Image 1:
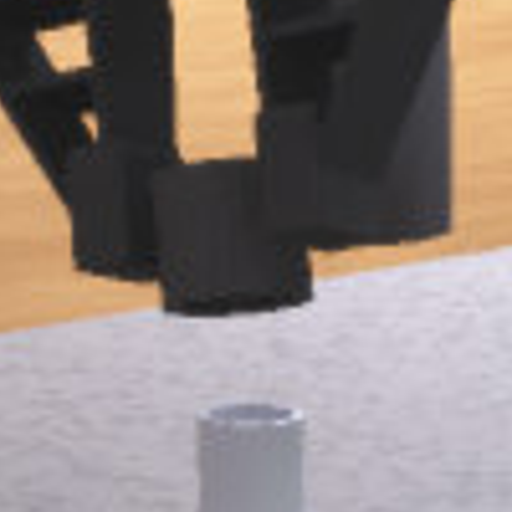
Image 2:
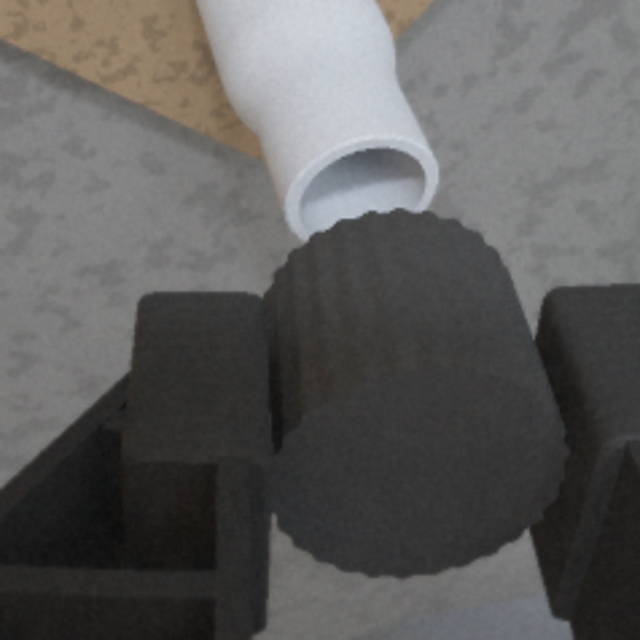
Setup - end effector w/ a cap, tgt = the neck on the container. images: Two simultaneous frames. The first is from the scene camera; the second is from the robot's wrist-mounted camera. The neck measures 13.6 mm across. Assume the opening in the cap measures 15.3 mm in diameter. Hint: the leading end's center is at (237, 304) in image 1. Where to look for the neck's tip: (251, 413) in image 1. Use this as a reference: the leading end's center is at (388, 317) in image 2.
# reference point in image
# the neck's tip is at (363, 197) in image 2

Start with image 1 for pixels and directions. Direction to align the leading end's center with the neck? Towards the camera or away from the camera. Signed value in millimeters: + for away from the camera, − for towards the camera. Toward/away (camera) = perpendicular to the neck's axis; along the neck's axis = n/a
-2.1
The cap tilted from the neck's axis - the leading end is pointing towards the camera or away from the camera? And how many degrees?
18 degrees towards
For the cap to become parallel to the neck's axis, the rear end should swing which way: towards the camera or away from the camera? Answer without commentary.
towards
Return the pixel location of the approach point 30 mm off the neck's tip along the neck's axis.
(246, 177)
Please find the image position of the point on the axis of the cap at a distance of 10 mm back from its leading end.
(231, 227)
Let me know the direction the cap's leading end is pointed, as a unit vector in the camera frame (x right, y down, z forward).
[0.06, 0.98, -0.16]
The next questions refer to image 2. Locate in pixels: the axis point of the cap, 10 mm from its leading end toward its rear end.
(405, 407)
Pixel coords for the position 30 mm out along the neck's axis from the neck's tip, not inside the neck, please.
(487, 506)
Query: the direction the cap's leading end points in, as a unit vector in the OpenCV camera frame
[0.00, -0.43, 0.90]
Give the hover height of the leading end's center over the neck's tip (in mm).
13.6
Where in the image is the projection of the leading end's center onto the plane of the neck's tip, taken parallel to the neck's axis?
(339, 190)
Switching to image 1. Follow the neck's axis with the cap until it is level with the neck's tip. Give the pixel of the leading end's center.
(239, 410)
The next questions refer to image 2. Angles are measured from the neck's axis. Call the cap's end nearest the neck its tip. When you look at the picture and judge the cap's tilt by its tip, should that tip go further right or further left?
The tip should go further left.
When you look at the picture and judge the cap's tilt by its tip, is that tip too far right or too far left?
The tip is too far right.
